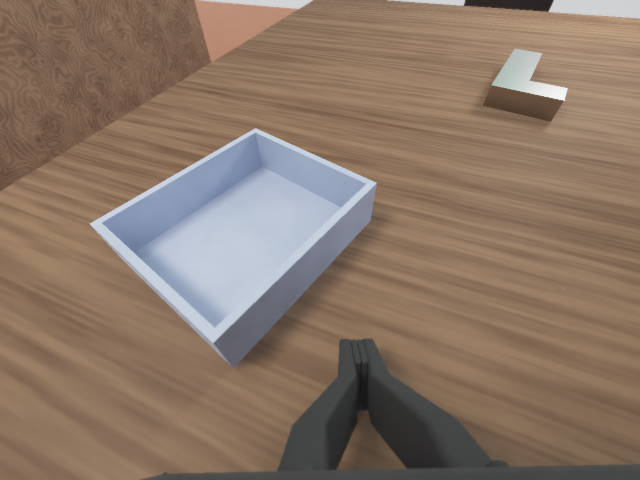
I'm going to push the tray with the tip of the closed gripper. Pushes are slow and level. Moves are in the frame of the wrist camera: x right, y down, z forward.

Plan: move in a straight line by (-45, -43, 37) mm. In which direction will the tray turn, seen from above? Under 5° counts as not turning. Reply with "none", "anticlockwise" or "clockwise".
none

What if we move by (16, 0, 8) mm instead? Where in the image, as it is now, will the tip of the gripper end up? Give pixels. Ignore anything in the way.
(391, 354)

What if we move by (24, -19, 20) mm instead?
(400, 304)
